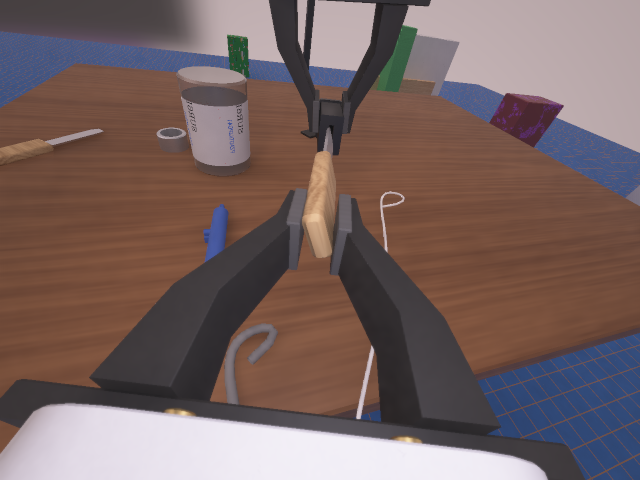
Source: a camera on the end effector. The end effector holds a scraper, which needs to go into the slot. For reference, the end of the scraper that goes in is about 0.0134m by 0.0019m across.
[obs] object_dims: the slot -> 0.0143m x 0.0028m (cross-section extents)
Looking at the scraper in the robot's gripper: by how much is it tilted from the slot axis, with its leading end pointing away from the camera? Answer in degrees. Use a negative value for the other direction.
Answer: 1
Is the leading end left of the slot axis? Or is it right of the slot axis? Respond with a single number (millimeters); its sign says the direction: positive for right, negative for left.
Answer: 0.5
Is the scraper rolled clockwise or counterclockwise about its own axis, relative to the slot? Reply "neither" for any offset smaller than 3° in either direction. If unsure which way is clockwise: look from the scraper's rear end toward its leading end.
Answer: counterclockwise
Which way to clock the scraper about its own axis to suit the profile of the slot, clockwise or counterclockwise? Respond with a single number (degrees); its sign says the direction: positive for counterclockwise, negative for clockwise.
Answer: -18
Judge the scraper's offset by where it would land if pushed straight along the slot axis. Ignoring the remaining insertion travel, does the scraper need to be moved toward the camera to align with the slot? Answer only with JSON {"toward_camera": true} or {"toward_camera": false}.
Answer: {"toward_camera": false}
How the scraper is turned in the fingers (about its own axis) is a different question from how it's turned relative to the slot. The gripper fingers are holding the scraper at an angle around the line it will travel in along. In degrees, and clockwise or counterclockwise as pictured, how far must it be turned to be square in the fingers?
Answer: 18 degrees, clockwise
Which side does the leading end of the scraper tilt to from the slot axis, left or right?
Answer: right
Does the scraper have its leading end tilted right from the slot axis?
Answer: yes
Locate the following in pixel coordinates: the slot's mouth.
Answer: [330, 136]
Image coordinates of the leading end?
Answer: [330, 134]
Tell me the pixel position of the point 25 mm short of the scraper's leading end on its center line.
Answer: [328, 147]
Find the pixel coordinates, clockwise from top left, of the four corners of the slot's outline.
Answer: [329, 125], [333, 126], [330, 146], [327, 145]
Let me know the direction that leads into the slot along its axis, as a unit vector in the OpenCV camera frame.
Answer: [-0.01, -0.66, 0.75]
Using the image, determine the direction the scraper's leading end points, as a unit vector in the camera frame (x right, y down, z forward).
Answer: [0.08, -0.65, 0.75]
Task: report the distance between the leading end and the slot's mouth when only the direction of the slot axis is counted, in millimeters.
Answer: 2.0
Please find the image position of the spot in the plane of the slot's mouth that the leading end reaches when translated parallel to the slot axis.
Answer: [330, 133]
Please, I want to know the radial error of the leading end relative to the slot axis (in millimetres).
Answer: 2.0
